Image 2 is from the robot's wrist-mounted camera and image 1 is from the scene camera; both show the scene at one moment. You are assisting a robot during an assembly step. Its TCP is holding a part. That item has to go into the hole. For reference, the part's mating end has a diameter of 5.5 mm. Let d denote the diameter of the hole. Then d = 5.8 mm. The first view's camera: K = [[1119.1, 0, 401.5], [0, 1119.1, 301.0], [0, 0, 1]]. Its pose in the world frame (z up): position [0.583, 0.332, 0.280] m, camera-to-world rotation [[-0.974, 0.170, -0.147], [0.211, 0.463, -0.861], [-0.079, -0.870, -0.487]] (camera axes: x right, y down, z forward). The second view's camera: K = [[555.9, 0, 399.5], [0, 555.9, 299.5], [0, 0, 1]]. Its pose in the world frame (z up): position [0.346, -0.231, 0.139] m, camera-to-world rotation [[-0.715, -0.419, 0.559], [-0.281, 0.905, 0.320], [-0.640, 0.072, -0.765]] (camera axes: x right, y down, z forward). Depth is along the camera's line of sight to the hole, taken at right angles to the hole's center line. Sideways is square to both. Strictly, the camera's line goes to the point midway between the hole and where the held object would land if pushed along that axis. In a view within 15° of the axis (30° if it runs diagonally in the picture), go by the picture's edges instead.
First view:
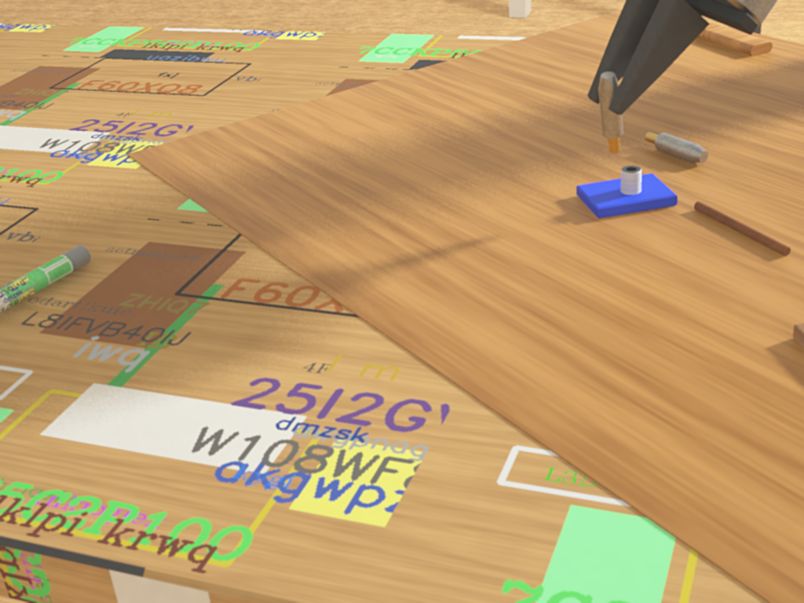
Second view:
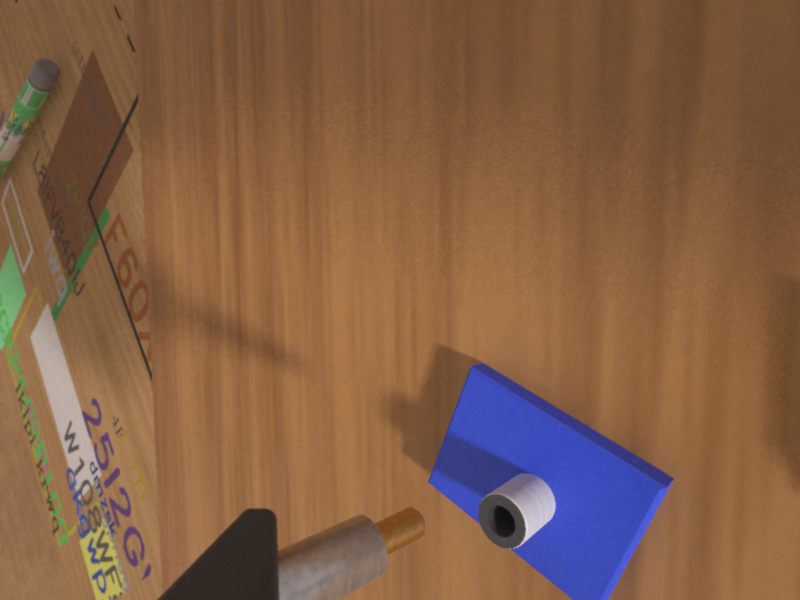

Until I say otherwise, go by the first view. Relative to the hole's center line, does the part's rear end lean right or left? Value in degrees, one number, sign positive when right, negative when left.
-5
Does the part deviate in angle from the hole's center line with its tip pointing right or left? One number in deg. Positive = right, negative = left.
5
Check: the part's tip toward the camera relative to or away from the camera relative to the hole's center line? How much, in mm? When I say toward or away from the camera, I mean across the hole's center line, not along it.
Toward, 6 mm
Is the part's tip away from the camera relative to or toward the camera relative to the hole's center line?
Toward
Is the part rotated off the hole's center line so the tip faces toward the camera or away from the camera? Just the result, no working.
Away
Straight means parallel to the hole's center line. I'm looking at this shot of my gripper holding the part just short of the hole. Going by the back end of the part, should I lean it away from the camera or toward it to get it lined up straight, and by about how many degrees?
Away from the camera, 10°
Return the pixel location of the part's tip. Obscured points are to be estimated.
(614, 152)
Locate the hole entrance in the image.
(631, 169)
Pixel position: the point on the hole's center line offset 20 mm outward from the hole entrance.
(632, 132)
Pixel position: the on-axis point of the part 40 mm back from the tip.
(608, 81)
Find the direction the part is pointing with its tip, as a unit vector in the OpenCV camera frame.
[0.19, 0.77, 0.61]
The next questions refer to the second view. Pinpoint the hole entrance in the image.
(501, 521)
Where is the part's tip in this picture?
(417, 520)
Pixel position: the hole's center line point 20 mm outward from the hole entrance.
(437, 569)
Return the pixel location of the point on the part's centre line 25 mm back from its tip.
(294, 582)
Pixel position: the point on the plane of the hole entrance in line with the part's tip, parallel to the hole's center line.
(455, 497)
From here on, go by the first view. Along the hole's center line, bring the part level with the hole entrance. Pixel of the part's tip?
(614, 173)
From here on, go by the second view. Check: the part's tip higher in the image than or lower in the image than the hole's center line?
Higher
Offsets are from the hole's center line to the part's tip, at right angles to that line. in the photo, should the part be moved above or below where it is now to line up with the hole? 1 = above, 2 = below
2
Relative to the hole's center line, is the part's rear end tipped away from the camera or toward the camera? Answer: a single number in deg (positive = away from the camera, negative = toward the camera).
10
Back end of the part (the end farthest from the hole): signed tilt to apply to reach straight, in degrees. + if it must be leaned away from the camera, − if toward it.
-10°
